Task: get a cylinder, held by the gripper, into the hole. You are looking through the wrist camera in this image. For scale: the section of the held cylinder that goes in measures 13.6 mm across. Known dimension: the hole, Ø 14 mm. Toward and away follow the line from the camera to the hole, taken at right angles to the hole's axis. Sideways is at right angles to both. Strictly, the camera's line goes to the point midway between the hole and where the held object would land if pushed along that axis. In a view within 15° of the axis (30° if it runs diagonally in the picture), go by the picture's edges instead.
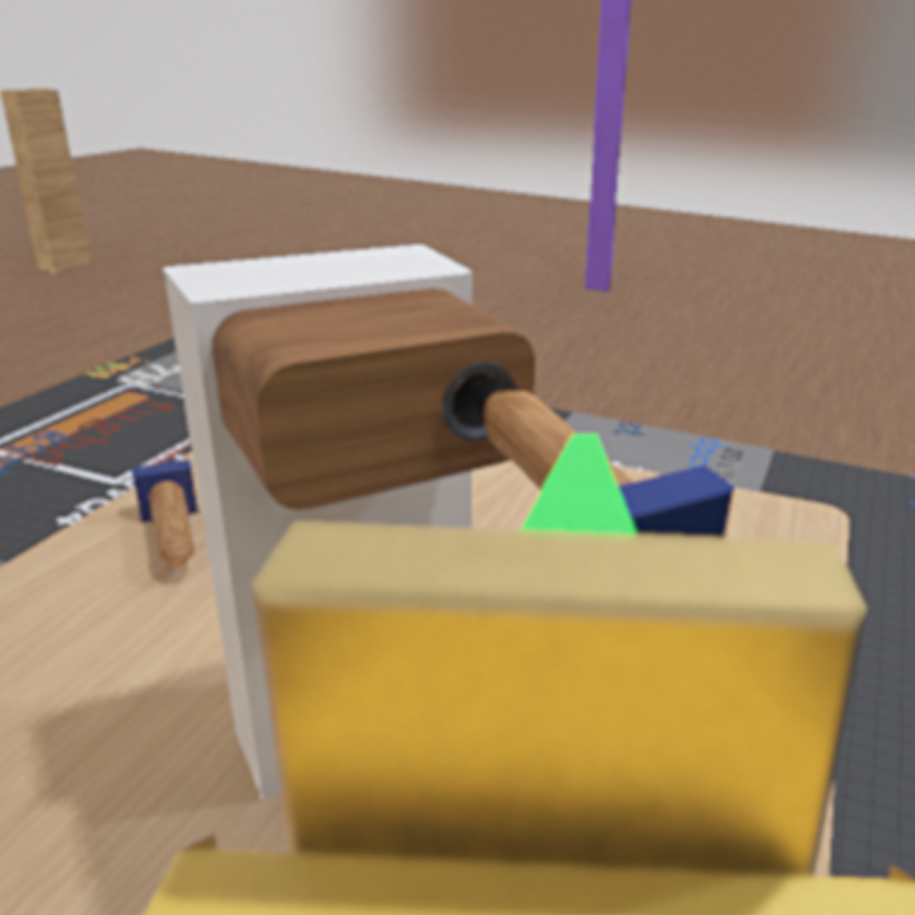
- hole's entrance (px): (481, 403)
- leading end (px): (498, 404)
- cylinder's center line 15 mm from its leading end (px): (528, 433)
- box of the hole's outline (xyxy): [453, 374, 508, 431]
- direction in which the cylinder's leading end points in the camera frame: [-0.50, -0.44, 0.74]
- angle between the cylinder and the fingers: 33 degrees
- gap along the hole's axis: 2.5 mm
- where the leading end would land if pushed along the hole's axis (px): (492, 401)
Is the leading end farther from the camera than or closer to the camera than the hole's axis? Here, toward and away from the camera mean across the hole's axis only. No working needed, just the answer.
farther
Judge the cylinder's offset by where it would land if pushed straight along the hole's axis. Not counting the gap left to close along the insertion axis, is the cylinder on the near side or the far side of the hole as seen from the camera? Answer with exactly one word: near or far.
far
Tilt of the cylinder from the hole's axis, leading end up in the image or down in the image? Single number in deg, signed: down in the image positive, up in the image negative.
-4
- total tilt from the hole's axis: 4 degrees
